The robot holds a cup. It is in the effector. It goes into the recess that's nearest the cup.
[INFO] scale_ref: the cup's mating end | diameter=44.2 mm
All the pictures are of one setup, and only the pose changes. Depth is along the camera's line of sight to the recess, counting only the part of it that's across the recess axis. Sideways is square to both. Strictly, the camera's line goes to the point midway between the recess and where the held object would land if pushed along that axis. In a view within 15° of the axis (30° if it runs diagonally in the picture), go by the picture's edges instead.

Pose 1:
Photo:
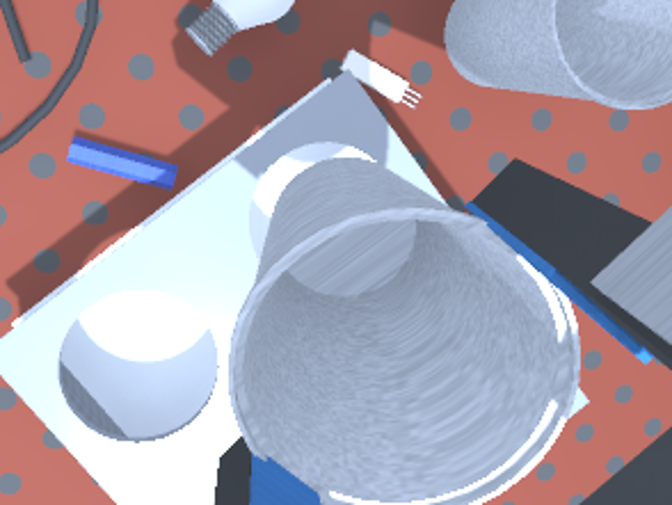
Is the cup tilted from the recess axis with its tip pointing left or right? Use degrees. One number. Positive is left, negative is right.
-7
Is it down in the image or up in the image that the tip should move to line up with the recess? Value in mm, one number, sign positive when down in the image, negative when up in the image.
+2.3
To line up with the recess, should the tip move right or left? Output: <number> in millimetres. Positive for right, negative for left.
+2.1
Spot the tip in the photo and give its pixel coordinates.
(344, 229)
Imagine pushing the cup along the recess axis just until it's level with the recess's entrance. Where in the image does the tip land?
(321, 214)

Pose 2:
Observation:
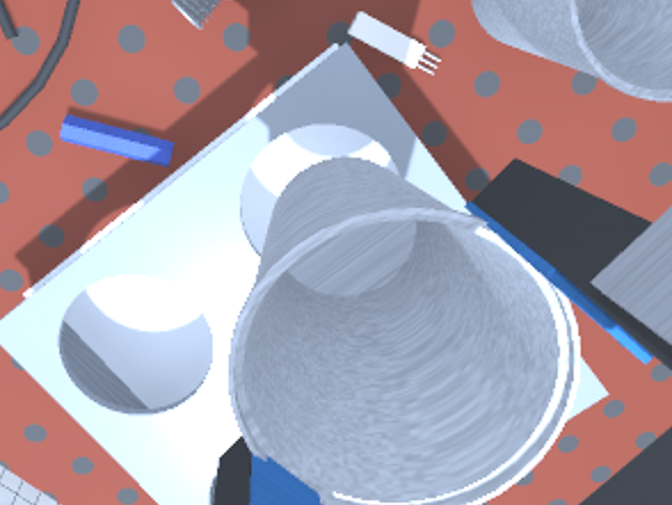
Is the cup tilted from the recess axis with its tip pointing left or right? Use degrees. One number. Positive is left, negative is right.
0
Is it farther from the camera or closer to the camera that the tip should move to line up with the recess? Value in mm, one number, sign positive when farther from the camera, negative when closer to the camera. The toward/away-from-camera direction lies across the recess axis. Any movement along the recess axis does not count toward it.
-2.1
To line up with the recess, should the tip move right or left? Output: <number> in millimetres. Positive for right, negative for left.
-3.9
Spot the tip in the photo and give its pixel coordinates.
(344, 229)
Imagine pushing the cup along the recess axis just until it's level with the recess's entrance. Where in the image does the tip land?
(335, 208)

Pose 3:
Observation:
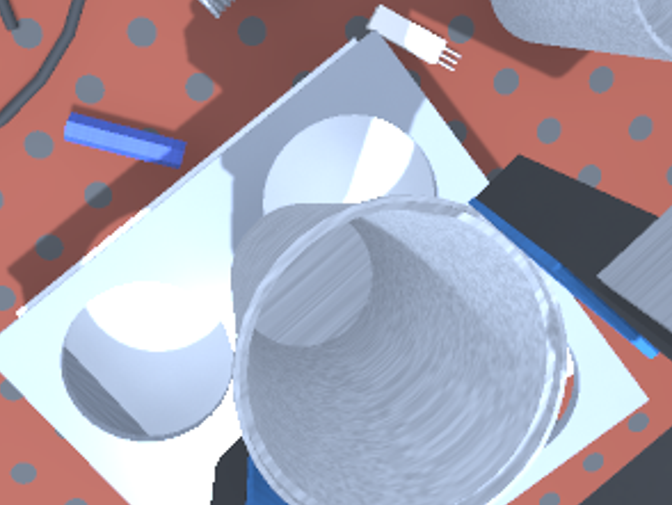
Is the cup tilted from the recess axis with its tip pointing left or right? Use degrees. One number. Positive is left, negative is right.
+6
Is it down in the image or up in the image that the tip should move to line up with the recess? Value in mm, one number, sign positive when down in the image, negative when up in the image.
-19.9
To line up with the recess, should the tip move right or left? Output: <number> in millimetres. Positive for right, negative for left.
+16.2
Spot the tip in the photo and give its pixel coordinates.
(303, 276)
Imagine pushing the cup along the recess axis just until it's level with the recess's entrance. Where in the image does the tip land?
(299, 265)

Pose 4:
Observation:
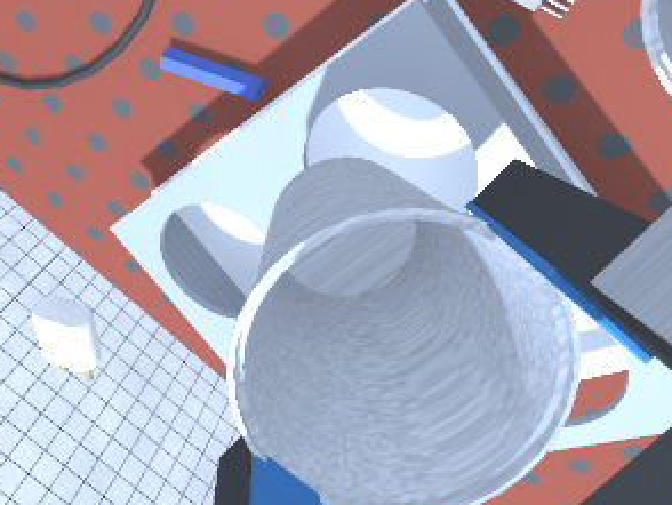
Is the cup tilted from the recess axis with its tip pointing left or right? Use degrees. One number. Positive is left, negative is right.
+15
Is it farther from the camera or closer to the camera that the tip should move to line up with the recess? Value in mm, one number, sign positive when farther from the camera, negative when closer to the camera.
-11.1
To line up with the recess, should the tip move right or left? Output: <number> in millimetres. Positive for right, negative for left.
+2.5
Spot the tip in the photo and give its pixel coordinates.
(344, 229)
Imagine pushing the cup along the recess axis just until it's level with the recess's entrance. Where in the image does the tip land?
(364, 194)

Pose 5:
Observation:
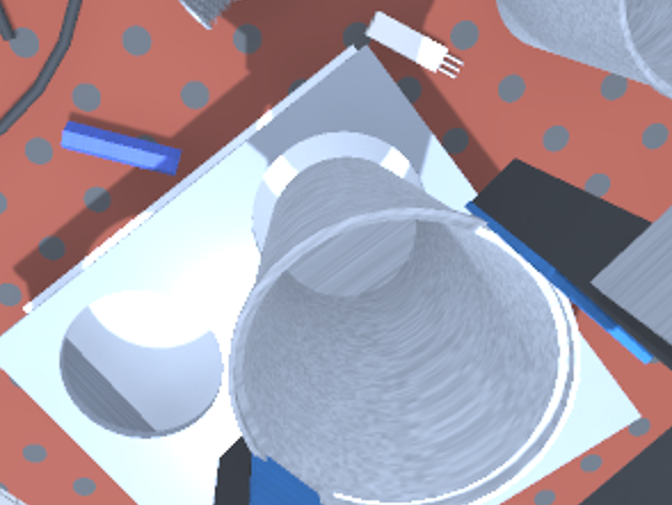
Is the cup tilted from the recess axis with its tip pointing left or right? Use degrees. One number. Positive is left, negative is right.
0
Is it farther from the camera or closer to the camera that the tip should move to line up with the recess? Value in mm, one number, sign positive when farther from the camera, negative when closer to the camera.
0.0
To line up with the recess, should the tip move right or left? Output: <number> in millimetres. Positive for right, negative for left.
0.0
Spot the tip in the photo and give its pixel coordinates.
(344, 229)
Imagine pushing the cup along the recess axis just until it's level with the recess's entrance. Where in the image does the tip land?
(340, 219)

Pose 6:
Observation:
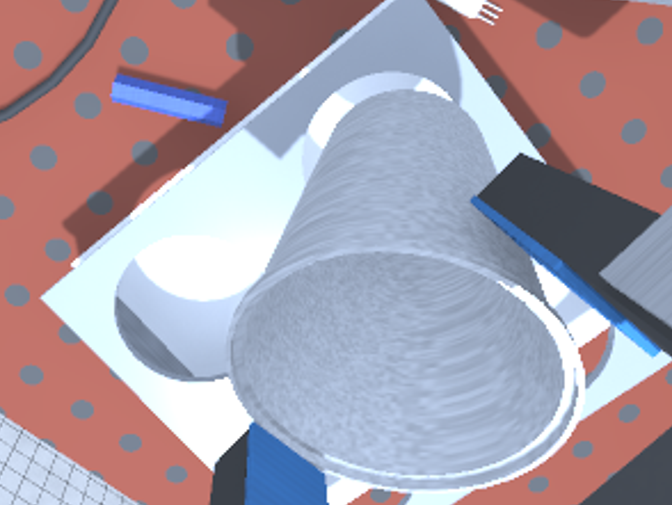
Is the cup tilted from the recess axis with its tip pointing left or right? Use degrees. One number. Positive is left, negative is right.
-12
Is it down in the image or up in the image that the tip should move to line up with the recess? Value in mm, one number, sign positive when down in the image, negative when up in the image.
+3.7
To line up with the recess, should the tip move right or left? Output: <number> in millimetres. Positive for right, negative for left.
+0.5
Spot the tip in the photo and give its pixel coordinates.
(403, 163)
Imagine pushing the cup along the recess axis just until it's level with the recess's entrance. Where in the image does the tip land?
(387, 148)

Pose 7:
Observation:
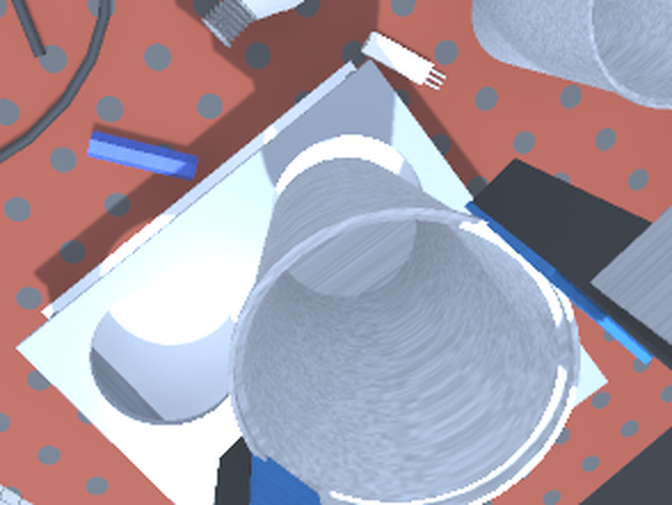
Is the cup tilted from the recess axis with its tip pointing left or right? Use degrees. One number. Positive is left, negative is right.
-5
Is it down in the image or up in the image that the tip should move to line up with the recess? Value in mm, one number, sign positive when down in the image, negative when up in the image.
+3.5
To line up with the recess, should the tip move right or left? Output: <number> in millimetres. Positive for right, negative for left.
+8.8
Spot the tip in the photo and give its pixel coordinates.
(344, 229)
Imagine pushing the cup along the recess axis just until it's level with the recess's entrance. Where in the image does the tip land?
(324, 204)

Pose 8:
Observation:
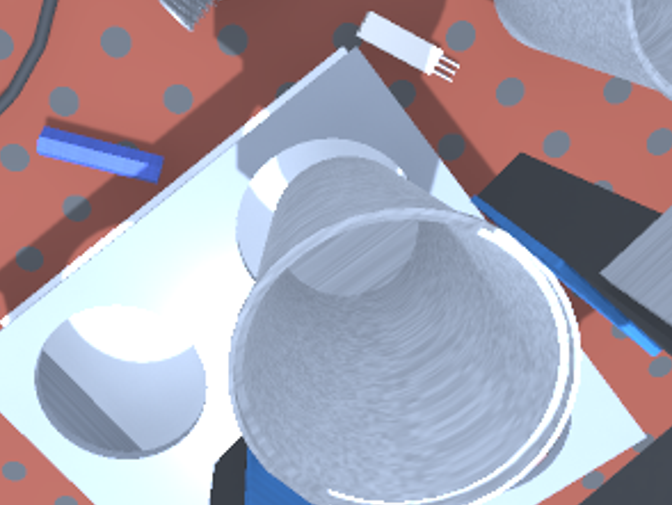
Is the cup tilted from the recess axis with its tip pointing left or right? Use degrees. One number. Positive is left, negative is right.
0
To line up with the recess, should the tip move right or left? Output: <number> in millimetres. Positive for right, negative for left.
-4.9
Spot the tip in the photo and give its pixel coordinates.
(345, 229)
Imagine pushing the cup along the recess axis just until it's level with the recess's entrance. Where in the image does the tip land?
(345, 228)
